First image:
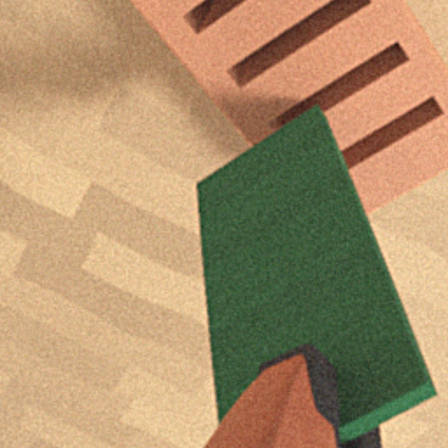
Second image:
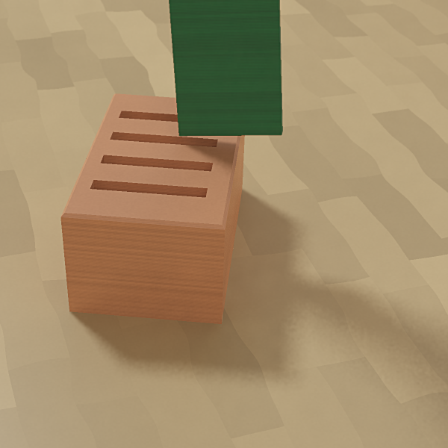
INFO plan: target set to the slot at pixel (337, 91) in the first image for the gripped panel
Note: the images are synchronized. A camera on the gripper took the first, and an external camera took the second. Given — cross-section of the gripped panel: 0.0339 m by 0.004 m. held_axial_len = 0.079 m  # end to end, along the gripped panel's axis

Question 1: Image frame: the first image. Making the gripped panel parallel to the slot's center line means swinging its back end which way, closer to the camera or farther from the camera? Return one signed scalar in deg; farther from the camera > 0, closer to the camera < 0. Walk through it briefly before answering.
Tip at (259, 149)
50 mm back along its center line: (295, 302)
If it were straight, that would be at (242, 286)
The difference has a component of 18.5 px farther from the camera
At about 4.57 px/mm, that's 18.5 / 4.57 = 4.0 mm
Its back end leans asin(4.0 / 50) = 5° that way, so its tip points closer to the camera
=> -5
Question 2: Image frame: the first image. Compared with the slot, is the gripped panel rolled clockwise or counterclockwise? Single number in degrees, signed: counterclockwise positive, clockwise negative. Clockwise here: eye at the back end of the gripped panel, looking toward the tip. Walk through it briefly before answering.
Across its tip, its midline runs from (201, 188) to (321, 110)
Matched to the slot, that would run from (202, 190) to (320, 108)
So it's rolled about 2° clockwise
=> -2
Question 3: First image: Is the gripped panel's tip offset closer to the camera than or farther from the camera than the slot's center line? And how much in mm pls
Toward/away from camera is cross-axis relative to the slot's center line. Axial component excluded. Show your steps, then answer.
The first image: tip at (259, 149), slot at (337, 91)
The second image: tip at (230, 134), slot at (164, 139)
Let g be the gap along the axis, d the offset away from the first image's camera, and s the offset to the right in the first image
s ≈ -17.3 mm
In the first image it looks 11.3 mm out along the axis: 0.38 g + 0.92 d + 0.14 s = 11.3
In the second image it looks 1.7 mm out along the axis: 0.88 g + 0.34 d + 0.34 s = 1.7
Solving: g = 3.4 mm, d = 13.5 mm
=> Farther, 13.5 mm
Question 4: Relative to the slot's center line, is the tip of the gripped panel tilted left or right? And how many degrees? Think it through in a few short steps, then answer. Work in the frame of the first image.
Tip at (259, 149)
50 mm back along its center line: (295, 302)
If it were straight, that would be at (242, 286)
The difference has a component of 52.5 px right
At about 5.92 px/mm, that's 52.5 / 5.92 = 8.9 mm
Its back end leans asin(8.9 / 50) = 10° that way, so its tip points left
=> Left, 10 degrees
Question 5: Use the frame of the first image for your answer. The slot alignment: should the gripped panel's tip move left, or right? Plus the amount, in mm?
Right, 17.3 mm
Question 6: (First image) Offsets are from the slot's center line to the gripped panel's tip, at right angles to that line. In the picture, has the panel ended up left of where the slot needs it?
Yes
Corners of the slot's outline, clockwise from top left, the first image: (267, 122), (397, 40), (410, 59), (280, 140)
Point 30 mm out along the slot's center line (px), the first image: (344, 151)
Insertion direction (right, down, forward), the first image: [0.01, -0.54, 0.84]
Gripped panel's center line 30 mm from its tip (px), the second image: (226, 41)
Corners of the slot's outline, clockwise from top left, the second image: (112, 131), (217, 139), (216, 147), (109, 139)
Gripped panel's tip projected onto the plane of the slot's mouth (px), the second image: (230, 143)
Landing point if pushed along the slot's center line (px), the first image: (260, 143)
